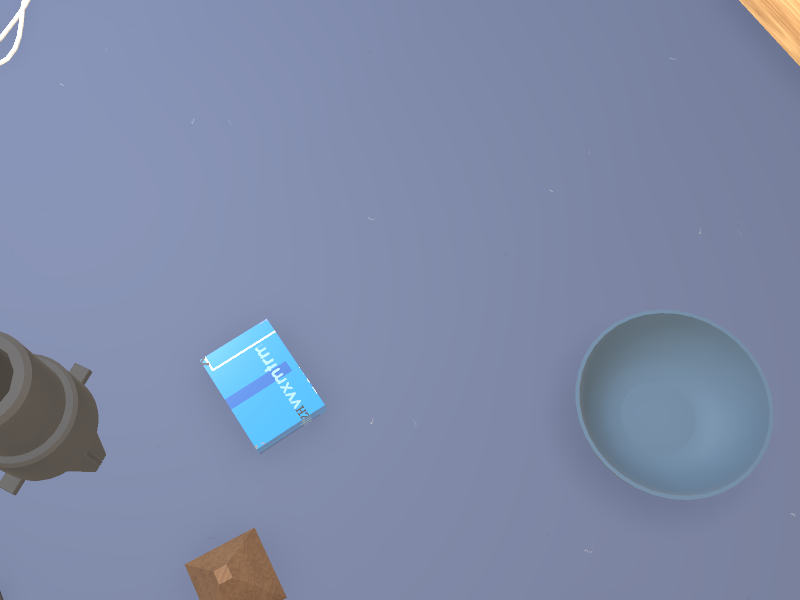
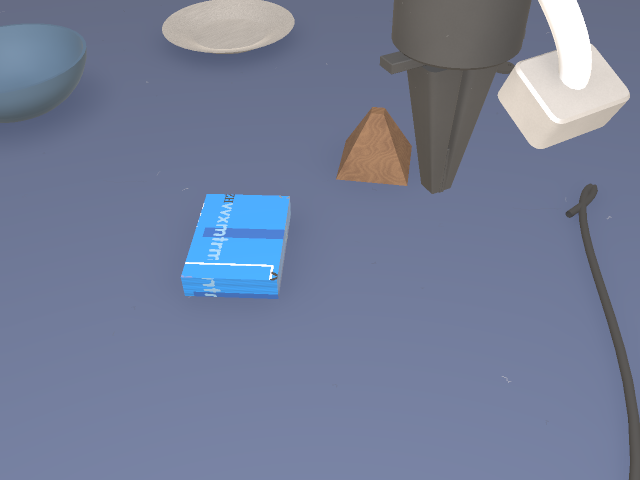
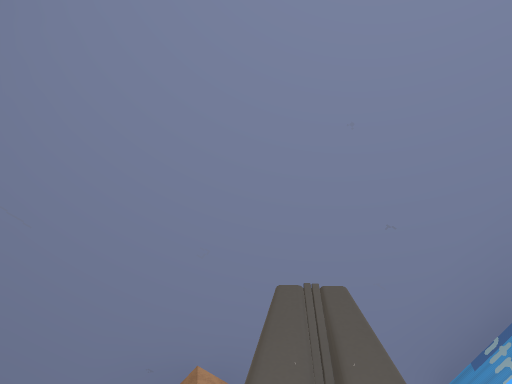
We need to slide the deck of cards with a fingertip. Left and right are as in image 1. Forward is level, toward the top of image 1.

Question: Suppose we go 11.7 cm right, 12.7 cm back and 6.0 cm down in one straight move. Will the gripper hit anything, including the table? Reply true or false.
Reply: true
